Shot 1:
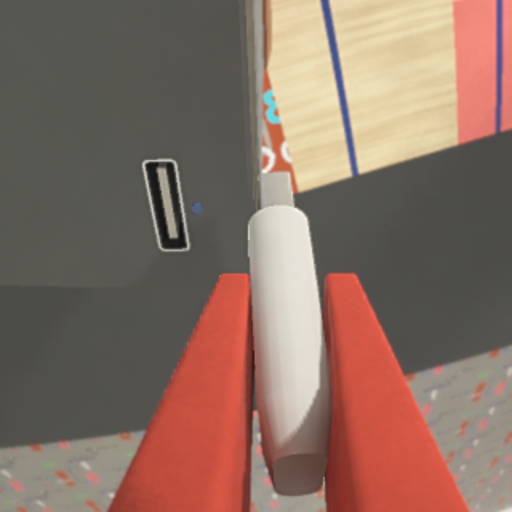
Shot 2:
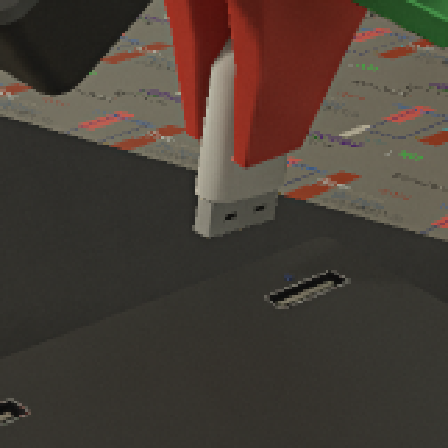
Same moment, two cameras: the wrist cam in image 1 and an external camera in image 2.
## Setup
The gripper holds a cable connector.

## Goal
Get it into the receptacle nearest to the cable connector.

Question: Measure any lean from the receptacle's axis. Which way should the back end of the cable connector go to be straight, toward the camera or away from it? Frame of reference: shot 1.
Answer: Toward the camera, by 3°.

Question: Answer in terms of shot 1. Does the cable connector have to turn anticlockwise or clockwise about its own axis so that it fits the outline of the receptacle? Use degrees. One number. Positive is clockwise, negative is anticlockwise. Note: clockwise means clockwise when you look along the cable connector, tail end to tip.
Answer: 0

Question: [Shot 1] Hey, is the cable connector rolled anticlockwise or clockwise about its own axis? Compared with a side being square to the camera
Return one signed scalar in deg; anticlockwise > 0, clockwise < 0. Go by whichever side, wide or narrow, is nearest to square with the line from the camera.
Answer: -3

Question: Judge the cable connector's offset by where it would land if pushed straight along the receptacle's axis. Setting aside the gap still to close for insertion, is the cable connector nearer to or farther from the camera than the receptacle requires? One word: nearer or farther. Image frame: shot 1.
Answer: nearer

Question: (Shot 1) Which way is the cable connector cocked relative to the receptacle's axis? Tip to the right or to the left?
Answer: left

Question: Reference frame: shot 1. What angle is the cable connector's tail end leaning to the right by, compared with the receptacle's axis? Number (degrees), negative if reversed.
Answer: 4
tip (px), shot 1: (274, 218)
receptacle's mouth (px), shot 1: (167, 208)
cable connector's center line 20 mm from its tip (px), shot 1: (284, 326)
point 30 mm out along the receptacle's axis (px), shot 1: (141, 353)
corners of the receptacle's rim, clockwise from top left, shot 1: (144, 161), (173, 161), (188, 248), (161, 249)
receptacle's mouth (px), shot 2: (307, 289)
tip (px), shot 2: (234, 225)
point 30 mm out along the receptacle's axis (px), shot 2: (329, 157)
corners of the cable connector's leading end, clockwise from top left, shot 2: (192, 230), (259, 211), (275, 219), (208, 239)
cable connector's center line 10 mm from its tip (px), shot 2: (241, 180)
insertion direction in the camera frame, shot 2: [-0.18, 0.88, 0.45]
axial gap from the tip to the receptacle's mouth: 7.4 mm
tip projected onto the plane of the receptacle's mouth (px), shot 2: (229, 256)
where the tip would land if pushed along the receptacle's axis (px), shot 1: (274, 189)
